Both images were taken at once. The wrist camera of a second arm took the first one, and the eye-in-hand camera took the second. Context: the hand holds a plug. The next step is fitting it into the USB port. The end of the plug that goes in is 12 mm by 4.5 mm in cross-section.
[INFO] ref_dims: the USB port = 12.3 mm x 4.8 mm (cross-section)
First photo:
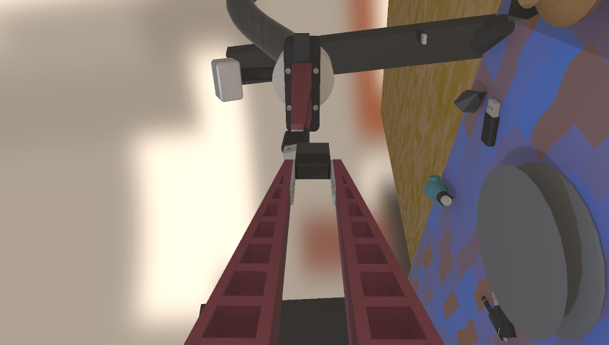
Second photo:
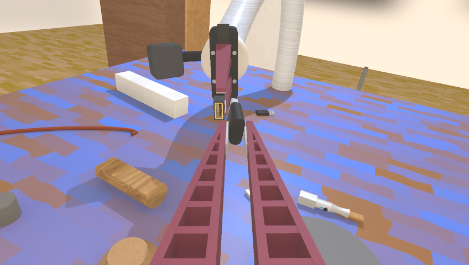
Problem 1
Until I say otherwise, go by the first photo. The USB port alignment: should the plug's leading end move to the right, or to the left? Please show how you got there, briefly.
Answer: Tip at (294, 155), USB port at (312, 149)
Gap along the axis ≈ 15.9 mm
Pushed straight in, it lands at (292, 168)
Its miss has a component of 19.1 px to the left
Scale that way ≈ 1.98 px/mm
Offset = 19.1 / 1.98 = 9.6 mm
So: right

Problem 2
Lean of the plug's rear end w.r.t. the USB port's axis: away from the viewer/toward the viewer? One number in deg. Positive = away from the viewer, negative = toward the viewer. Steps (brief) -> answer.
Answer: Tip at (294, 155)
30 mm back along its center line: (296, 137)
If it were straight, that would be at (296, 135)
The difference has a component of 2.6 px away from the viewer
At about 1.48 px/mm, that's 2.6 / 1.48 = 1.8 mm
Its rear end leans asin(1.8 / 30) = 3° that way, so its tip points toward the viewer
So: 3

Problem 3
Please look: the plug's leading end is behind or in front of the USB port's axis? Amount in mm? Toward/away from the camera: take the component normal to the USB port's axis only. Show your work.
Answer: The first photo: tip at (294, 155), USB port at (312, 149)
The second photo: tip at (232, 106), USB port at (218, 111)
Let g be the gap along the axis, d the offset away from the first photo's camera, and s the offset to the right in the first photo
s ≈ -9.6 mm
In the first photo it looks -3.0 mm out along the axis: 0.41 g - 0.91 d - 0.06 s = -3.0
In the second photo it looks 9.2 mm across the axis (right is positive): 0.98 d + 0.19 s = 9.2
Solving: g = 16.2 mm, d = 11.2 mm
So: 11.2 mm behind

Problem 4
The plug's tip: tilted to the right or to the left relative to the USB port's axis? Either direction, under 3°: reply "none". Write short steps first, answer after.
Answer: Tip at (294, 155)
30 mm back along its center line: (296, 137)
If it were straight, that would be at (296, 135)
The difference has a component of 0.3 px to the right
At about 1.58 px/mm, that's 0.3 / 1.58 = 0.2 mm
Its rear end leans asin(0.2 / 30) = 0° that way
So: none

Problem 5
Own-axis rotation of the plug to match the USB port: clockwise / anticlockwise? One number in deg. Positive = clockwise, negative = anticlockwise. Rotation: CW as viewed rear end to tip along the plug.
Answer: -11

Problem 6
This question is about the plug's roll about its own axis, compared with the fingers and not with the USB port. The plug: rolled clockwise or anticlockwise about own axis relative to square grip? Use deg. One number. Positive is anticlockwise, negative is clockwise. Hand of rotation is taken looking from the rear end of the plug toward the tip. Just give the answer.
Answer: -12
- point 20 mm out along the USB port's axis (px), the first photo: (312, 134)
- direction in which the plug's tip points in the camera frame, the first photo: [-0.02, 0.42, -0.91]
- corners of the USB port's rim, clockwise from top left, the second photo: (215, 103), (221, 103), (222, 118), (216, 118)
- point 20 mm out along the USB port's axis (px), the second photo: (217, 122)
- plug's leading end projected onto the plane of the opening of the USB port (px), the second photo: (232, 98)
